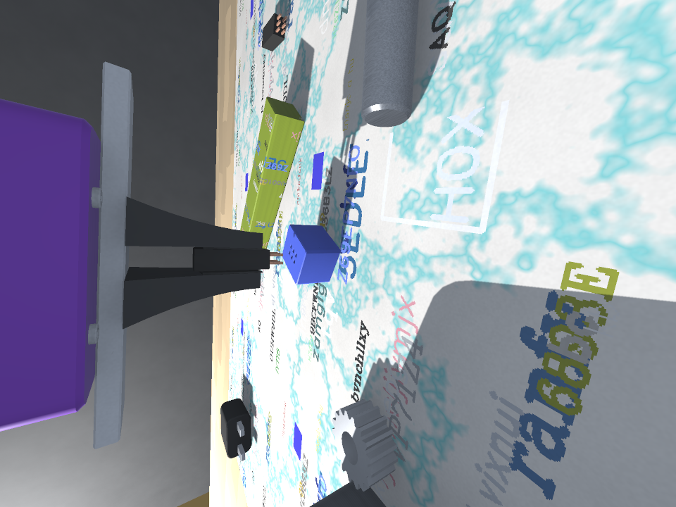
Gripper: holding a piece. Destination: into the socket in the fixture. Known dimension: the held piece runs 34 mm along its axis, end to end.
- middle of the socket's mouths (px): (292, 253)
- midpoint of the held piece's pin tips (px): (280, 258)
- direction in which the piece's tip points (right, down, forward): [0.85, 0.01, 0.52]
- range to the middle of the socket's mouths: 11.9 cm
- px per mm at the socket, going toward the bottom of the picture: 2.2
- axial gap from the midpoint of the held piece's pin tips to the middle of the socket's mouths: 6.2 mm
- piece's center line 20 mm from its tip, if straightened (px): (231, 259)
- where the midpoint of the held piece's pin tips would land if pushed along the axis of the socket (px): (293, 257)
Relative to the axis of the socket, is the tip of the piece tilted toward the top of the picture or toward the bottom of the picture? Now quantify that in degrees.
down, 1 degree
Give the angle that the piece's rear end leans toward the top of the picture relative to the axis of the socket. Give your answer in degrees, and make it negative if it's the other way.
1
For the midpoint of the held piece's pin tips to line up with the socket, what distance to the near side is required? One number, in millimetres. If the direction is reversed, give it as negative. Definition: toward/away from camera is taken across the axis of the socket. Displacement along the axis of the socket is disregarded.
-0.8
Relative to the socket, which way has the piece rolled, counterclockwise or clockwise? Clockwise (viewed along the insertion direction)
counterclockwise
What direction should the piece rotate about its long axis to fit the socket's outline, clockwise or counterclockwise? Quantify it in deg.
clockwise, 31 degrees
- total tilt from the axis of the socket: 2 degrees
